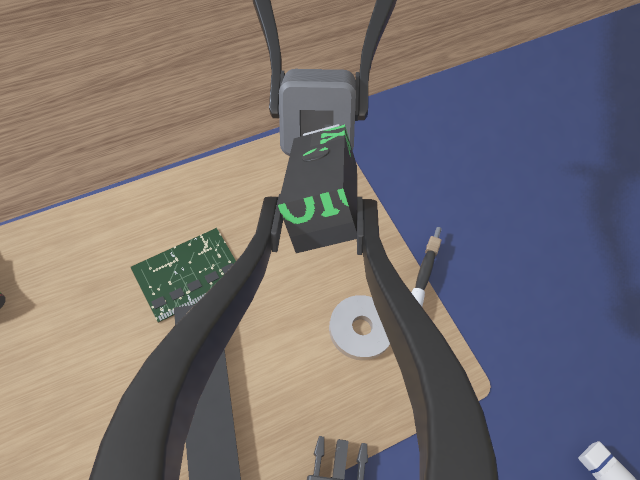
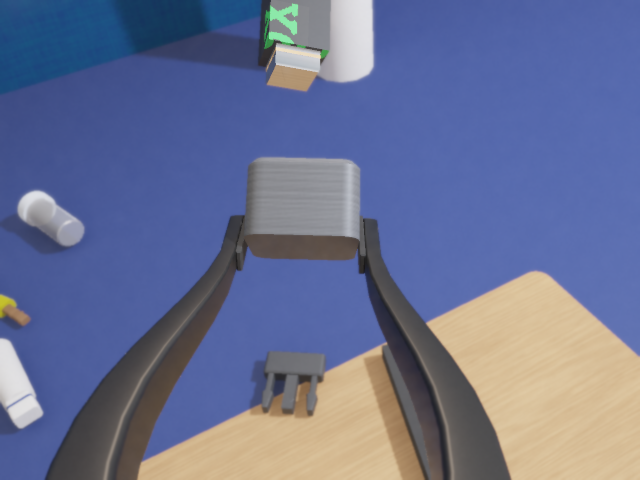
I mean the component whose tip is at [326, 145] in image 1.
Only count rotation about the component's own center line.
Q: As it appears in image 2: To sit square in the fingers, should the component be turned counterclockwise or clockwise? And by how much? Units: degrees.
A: counterclockwise, 17.3 deg
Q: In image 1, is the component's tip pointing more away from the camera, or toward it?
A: away
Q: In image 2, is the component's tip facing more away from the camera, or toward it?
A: toward
